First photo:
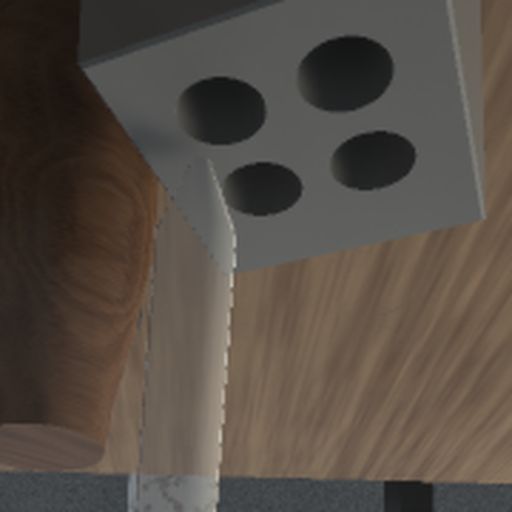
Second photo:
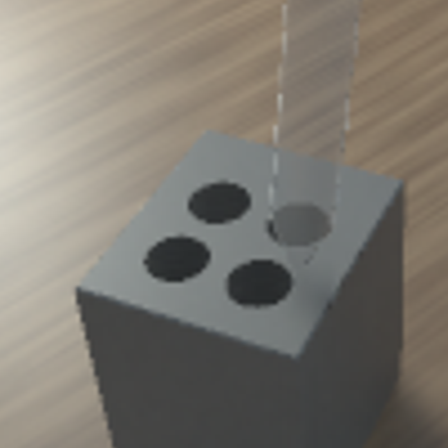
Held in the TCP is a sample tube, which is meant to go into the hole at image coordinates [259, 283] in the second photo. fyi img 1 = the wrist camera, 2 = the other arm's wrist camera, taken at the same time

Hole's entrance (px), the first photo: [220, 112]
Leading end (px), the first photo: [201, 163]
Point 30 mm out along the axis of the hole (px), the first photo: [216, 342]
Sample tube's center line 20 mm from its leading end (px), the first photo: [189, 315]
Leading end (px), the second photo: [298, 262]
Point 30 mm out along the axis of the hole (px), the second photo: [245, 141]
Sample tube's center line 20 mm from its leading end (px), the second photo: [307, 167]
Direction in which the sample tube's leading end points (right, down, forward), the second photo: [-0.08, 0.77, 0.64]
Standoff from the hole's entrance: 1.8 mm
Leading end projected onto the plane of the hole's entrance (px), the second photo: [298, 270]
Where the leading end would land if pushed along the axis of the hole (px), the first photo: [201, 150]
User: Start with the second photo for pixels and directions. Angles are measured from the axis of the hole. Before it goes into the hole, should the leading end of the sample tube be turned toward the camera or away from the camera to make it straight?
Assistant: away
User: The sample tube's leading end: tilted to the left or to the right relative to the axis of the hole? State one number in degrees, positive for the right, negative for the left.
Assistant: -6.9
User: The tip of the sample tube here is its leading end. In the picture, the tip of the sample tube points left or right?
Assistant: left
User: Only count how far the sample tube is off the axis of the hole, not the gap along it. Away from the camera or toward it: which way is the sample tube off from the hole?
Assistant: away
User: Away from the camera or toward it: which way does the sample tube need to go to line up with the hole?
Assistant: toward
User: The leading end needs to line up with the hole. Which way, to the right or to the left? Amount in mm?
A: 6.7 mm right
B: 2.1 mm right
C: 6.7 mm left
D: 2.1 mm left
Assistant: C
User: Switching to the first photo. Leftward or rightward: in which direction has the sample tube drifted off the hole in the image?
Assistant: Leftward
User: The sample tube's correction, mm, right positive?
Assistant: 2.4 mm
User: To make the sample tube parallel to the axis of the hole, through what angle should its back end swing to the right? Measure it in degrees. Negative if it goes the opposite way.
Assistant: +2.9
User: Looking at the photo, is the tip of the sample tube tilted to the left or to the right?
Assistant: To the right.
